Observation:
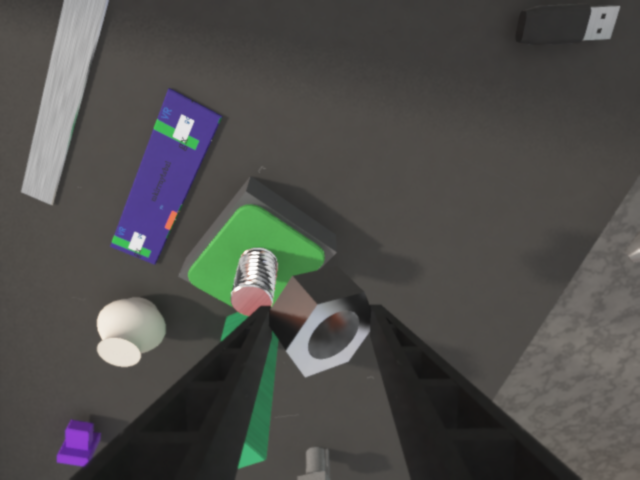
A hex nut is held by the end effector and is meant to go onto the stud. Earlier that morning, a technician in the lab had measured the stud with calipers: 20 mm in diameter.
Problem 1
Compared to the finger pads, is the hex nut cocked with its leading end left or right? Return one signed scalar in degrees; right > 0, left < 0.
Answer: -30.6

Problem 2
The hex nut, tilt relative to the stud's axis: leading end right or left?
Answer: left

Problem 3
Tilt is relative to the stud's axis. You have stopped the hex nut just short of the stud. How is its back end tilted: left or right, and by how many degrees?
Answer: Right, 30.3°

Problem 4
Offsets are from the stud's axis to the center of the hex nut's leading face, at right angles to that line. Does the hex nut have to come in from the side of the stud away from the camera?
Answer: No

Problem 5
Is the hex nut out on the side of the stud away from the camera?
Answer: No

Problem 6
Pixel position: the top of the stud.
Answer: (251, 301)

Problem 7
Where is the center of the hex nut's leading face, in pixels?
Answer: (309, 306)

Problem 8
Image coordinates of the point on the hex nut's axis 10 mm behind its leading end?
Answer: (323, 322)

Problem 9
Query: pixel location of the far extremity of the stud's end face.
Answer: (250, 316)

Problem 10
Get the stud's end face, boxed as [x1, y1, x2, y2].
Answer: [231, 286, 271, 316]

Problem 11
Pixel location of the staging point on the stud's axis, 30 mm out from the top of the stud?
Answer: (241, 352)

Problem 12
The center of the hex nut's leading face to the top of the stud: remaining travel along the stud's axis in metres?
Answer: 0.028 m

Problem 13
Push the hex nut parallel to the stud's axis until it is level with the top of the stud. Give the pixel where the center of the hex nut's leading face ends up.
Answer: (310, 260)

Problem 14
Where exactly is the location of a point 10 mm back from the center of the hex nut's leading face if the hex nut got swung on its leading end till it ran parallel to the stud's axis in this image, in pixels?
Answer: (309, 325)
